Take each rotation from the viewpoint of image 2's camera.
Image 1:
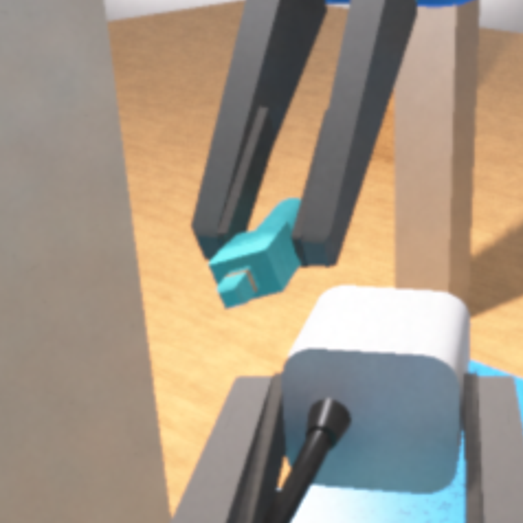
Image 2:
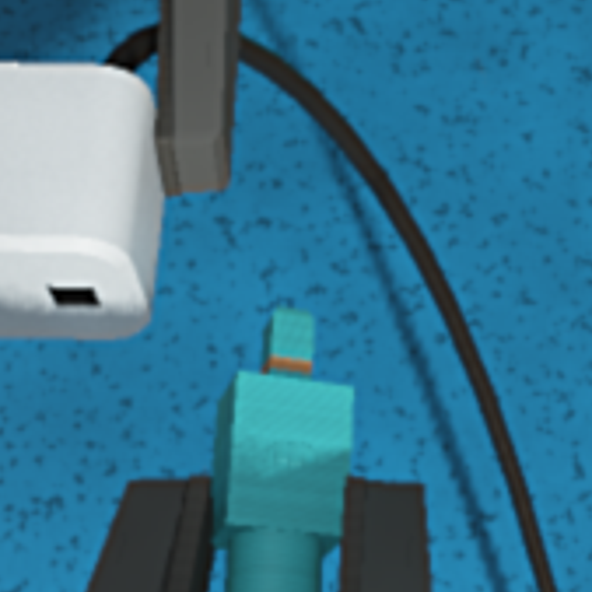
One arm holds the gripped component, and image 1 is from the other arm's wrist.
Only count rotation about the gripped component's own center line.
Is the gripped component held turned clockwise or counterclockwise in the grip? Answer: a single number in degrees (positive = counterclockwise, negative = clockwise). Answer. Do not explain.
-19
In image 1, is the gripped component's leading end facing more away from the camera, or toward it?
Toward
